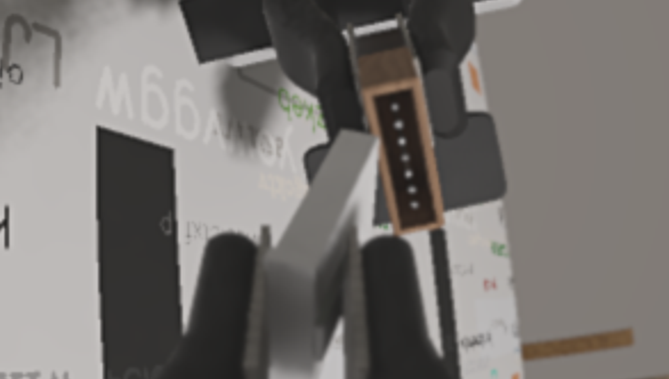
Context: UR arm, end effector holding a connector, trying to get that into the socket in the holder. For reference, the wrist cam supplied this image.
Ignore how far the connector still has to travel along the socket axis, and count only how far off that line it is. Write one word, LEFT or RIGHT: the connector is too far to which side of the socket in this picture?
LEFT
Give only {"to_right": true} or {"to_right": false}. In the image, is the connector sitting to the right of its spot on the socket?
{"to_right": false}
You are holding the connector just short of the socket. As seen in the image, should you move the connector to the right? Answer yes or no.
Yes
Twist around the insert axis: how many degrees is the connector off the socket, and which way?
15°, clockwise
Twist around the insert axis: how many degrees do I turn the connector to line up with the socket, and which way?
15°, counterclockwise
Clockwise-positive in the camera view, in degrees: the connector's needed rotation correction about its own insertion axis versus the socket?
-15°
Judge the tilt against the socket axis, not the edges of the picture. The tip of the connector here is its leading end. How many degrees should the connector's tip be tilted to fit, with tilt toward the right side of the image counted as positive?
-19°
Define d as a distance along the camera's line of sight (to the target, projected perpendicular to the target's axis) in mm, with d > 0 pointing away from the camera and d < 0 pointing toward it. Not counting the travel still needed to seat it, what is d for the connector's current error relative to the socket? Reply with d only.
2.7
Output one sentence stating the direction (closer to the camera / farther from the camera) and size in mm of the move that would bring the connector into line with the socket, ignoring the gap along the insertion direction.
Move it 2.7 mm closer to the camera.
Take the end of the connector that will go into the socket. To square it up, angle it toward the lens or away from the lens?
Away from the lens
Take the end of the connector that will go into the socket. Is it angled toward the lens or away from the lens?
Toward the lens
